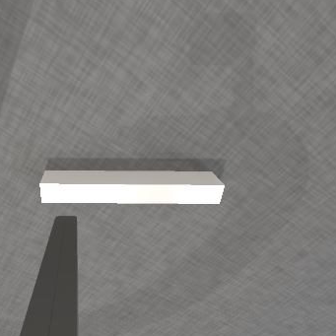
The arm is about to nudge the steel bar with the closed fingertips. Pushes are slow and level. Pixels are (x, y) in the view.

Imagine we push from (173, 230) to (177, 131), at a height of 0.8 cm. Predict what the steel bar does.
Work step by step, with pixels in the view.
In the view, it goes mostly up.
The center of mass is at (129, 186).
The push's line passes right of the center of mass.
Pushing up, right of the center of mass, turns it counterclockwise.
Answer: It slides, and turns counterclockwise by about 40° (seen from above).
